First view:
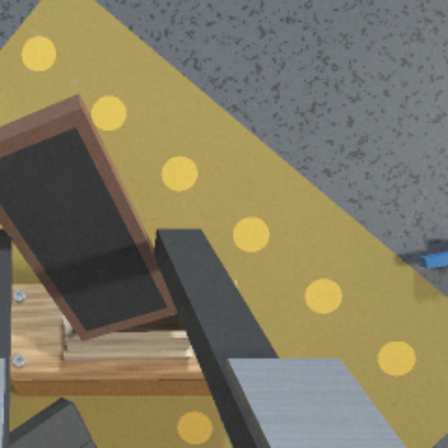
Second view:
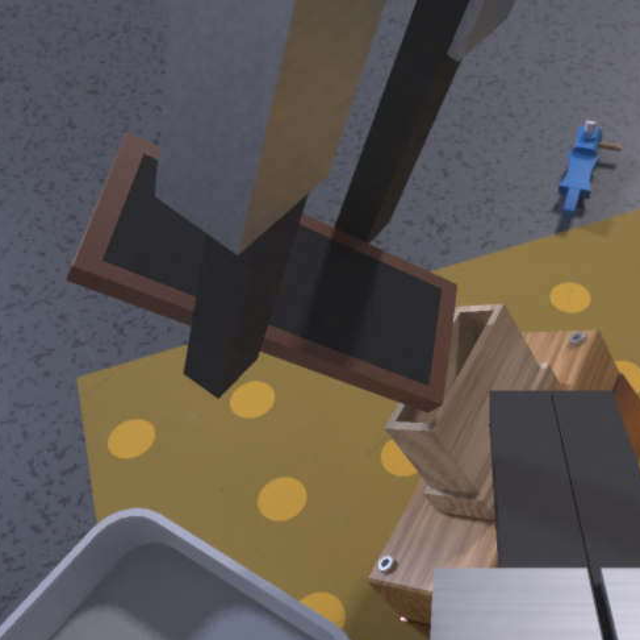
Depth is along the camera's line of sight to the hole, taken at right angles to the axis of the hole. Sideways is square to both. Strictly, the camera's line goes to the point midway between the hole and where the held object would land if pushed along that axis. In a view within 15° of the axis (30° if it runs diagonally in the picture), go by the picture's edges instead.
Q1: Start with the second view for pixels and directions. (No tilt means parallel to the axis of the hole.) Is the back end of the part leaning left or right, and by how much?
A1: Left, 30.6°

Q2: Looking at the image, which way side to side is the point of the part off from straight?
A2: Right

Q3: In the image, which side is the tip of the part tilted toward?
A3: Right

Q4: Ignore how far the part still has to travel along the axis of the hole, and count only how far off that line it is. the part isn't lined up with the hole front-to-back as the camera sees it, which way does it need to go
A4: back, away from the camera

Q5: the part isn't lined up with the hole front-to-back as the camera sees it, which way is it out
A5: forward, toward the camera

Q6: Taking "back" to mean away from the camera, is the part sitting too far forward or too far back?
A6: too far forward

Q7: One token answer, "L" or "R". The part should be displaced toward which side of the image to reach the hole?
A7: L

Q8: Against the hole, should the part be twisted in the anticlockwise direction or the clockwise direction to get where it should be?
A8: clockwise

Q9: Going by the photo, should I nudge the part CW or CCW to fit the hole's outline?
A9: Nudge it 8.0° CW.
